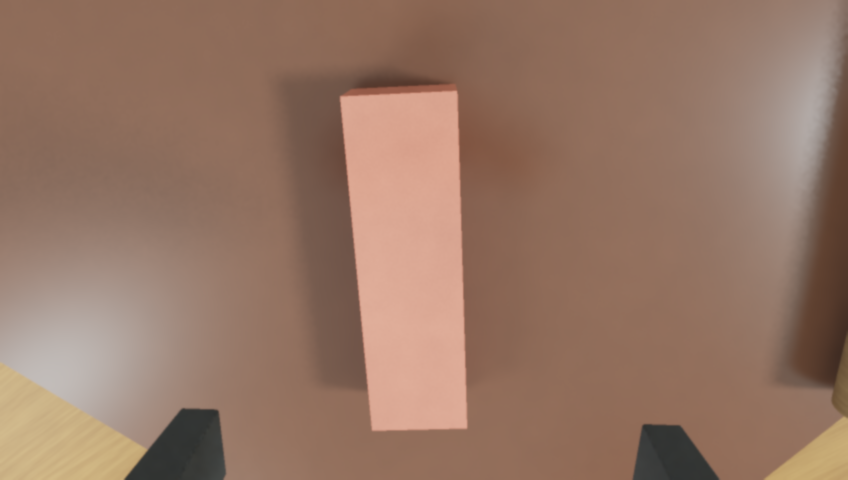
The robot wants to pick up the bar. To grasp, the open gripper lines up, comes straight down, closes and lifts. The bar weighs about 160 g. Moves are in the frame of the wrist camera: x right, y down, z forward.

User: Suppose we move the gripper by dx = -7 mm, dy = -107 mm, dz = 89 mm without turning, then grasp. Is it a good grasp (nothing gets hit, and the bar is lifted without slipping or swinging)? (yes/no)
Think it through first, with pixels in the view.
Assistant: Open fingertips: [286, 81] and [533, 87]
Their height above the table: 14 mm
Way in: clear.
The fingers overlap it by 15 mm from their tips.
Width at the pads: 41 mm
Once gripped, the pads press on it head-on.
Weight: about 160 g
Center of mass: [411, 265], 71 mm horizontally from the middle of where it's gripped
The pads can hold that.
Answer: yes

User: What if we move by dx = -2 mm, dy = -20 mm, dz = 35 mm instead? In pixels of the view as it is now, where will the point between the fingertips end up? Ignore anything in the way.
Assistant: [418, 336]

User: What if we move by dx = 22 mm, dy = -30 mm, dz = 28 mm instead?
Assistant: [508, 303]
